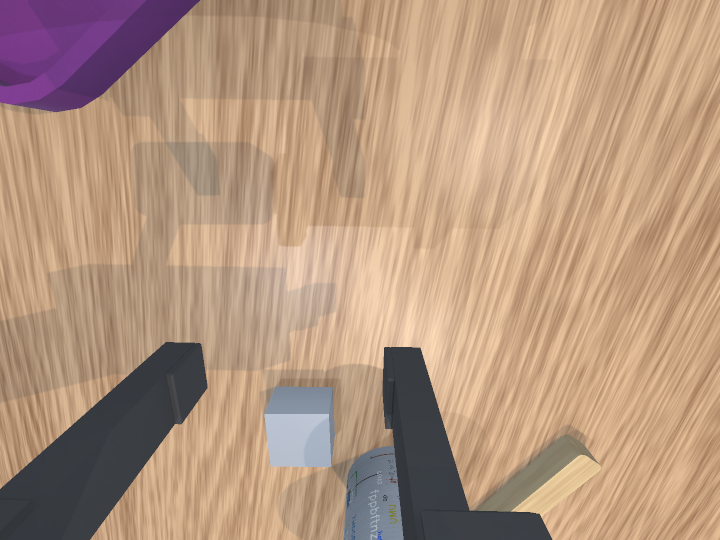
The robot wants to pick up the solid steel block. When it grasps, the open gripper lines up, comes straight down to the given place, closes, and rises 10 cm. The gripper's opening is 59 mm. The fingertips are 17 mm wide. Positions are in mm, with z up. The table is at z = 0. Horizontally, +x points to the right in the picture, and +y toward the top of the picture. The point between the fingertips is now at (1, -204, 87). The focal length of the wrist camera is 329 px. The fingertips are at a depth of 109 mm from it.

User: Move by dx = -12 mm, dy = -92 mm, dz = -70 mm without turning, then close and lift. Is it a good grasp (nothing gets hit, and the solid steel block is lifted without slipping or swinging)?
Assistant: Yes.

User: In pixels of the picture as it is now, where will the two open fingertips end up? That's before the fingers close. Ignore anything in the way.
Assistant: (258, 428) and (354, 430)

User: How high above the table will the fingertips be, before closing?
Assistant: 17 mm

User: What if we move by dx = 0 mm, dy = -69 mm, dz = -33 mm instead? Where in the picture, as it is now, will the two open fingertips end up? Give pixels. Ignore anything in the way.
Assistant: (256, 448) and (376, 451)

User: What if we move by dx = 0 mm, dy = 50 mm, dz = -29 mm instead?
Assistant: (221, 203) and (382, 206)

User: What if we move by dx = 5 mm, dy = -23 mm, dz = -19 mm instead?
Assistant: (246, 387) and (391, 390)
